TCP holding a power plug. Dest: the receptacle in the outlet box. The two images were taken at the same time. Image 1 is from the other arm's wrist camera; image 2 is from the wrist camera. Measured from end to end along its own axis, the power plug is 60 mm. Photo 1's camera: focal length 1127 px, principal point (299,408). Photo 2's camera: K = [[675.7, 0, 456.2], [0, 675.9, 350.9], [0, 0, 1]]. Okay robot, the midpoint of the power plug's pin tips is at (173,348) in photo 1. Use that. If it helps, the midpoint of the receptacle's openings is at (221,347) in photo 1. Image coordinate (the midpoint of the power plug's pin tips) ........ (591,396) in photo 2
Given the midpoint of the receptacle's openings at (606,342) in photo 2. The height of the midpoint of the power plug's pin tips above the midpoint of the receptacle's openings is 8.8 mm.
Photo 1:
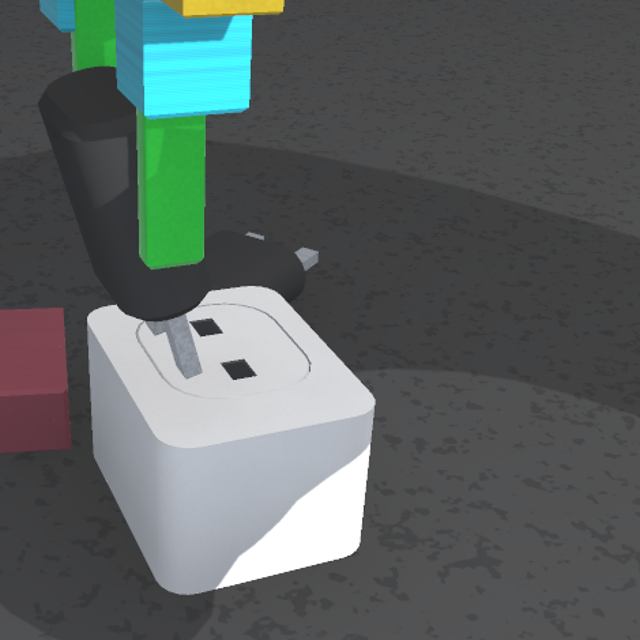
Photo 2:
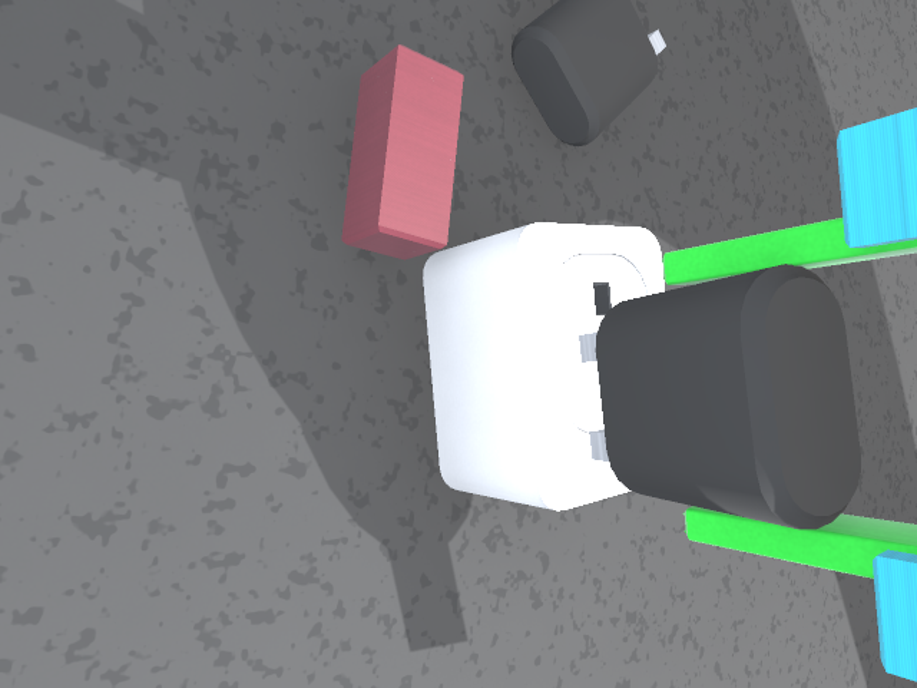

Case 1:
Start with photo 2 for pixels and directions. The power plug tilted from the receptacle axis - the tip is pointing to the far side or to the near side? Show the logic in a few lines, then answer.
Tip at (591,396)
50 mm back along its center line: (760,395)
If it were straight, that would be at (811,398)
The difference has a component of 41.0 px to the near side
At about 3.26 px/mm, that's 41.0 / 3.26 = 12.6 mm
Its rear end leans asin(12.6 / 50) = 15° that way, so its tip points to the far side
Answer: Far side

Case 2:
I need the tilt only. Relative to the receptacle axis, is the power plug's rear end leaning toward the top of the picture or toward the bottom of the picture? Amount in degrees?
1 degree up

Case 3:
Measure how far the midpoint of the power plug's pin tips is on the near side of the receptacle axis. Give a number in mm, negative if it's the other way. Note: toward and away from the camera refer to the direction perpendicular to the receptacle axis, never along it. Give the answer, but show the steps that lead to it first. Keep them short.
Photo 2: tip at (591,396), receptacle at (606,342)
Photo 1: tip at (173,348), receptacle at (221,347)
Let g be the gap along the axis, d the offset away from photo 2's camera, and s the offset downward in photo 2
s ≈ 12.8 mm
In photo 2 it looks -4.2 mm out along the axis: 0.74 g + 0.67 d - 0.03 s = -4.2
In photo 1 it looks -10.8 mm across the axis (right is positive): 0.95 d + 0.31 s = -10.8
Solving: g = 8.9 mm, d = -15.5 mm
Answer: 15.5

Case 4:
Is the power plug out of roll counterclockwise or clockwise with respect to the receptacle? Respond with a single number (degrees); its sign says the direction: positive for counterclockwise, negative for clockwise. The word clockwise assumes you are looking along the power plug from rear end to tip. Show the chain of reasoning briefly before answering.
Across its tip, its midline runs from (584,334) to (598,458)
Matched to the receptacle, that would run from (584,334) to (598,458)
So it's rolled about 0°
Answer: 0
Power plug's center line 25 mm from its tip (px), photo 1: (144,251)
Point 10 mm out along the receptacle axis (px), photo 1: (222,310)
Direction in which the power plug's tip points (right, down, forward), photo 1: [0.19, 0.79, 0.58]
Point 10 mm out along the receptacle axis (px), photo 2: (638,339)
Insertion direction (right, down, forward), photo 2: [-0.58, 0.05, 0.81]
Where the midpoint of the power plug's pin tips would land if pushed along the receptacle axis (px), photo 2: (564,395)
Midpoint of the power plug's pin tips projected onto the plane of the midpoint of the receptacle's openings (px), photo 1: (173,382)

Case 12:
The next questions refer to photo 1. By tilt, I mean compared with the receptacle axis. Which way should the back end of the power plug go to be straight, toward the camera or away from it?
Away from the camera, by 3°.
